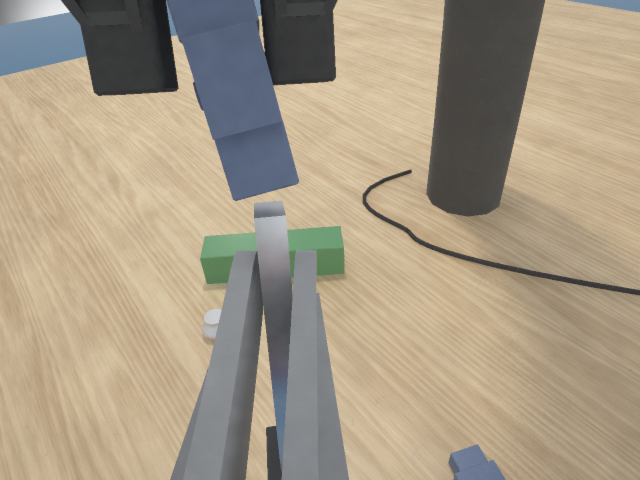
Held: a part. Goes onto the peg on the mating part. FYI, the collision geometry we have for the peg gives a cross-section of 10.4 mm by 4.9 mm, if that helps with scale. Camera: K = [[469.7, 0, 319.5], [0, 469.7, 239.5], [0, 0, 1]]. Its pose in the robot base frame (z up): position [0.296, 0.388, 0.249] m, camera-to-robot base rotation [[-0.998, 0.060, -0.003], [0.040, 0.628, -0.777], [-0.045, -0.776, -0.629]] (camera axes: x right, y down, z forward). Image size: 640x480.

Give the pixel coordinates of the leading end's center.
[266, 185]
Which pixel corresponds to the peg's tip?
[269, 208]
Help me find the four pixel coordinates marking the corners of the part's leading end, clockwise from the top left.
[238, 186], [293, 171], [300, 183], [233, 202]
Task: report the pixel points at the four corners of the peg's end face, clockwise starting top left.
[254, 202], [282, 200], [285, 215], [253, 218]
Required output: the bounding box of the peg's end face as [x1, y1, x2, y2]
[253, 200, 285, 218]
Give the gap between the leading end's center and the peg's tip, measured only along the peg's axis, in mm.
3.3 mm
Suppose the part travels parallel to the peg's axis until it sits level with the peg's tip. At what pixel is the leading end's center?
[268, 204]
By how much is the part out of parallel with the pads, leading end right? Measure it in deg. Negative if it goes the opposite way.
11
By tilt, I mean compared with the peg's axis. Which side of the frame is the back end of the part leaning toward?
Left
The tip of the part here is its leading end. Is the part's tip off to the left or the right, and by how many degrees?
The right, 11°
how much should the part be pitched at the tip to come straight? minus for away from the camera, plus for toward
-2°
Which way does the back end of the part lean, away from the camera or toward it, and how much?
Away from the camera, 2 degrees.
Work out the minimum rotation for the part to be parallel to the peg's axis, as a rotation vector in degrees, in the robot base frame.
[-1, -10, -4]
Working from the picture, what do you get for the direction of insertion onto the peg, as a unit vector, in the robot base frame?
[0.00, 0.36, -0.93]
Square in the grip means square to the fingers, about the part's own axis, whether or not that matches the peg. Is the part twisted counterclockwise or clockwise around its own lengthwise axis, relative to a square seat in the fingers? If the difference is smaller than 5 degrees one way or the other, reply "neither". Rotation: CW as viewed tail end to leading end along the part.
neither
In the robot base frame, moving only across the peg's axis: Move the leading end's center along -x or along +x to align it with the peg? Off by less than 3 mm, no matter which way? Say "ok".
ok
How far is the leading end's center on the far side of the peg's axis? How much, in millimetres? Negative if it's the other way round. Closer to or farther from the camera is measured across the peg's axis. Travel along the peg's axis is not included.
3.3
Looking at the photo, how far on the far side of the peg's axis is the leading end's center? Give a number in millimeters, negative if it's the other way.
3.3
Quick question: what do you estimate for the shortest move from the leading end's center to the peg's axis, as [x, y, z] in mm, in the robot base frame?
[-0.4, 3.0, 1.2]
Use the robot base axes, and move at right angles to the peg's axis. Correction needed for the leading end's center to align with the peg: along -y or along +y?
+y
